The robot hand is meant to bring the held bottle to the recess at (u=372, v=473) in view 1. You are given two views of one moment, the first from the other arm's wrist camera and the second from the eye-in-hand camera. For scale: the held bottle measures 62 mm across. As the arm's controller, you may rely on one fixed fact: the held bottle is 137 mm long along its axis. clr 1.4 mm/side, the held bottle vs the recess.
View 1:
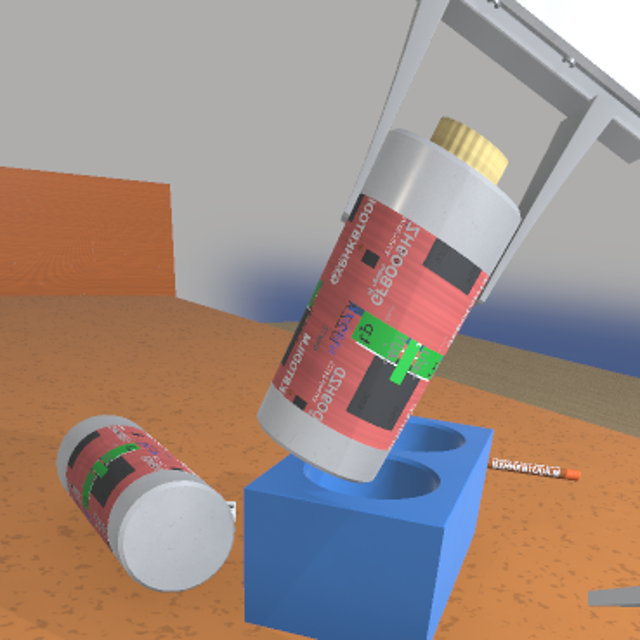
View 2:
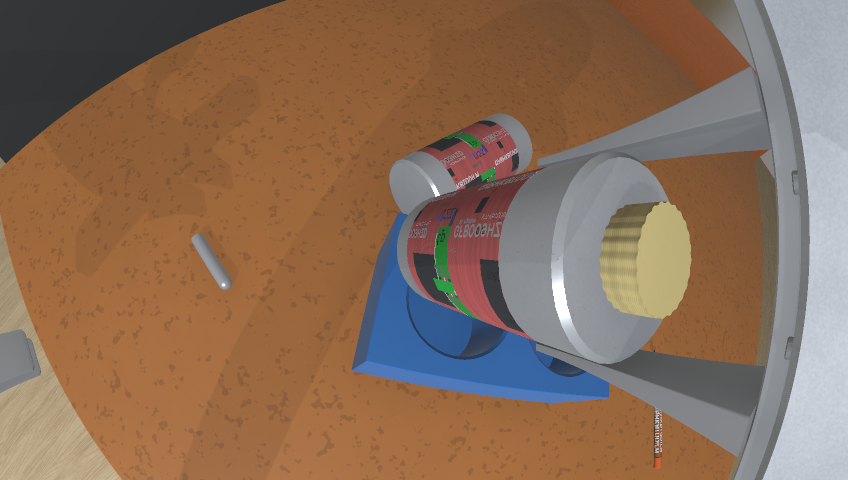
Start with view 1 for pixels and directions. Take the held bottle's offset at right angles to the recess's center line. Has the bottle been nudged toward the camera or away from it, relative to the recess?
Toward it
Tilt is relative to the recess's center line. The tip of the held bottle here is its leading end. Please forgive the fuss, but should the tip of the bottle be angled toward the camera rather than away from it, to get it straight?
No
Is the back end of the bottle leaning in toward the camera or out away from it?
away
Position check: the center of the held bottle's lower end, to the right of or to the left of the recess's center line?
Left
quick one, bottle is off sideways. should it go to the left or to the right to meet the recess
to the right
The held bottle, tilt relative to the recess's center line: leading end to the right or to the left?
Left
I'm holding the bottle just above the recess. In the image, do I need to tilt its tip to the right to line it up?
Yes
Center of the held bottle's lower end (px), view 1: [315, 449]
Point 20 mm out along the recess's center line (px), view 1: [376, 433]
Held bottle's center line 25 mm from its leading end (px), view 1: [340, 401]
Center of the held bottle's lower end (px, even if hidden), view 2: [447, 249]
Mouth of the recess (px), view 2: [462, 302]
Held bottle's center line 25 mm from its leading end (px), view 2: [468, 250]
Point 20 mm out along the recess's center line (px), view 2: [476, 292]
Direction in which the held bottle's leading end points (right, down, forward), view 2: [-0.37, 0.00, 0.93]
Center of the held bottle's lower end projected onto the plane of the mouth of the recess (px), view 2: [439, 257]
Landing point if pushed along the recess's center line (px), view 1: [314, 475]
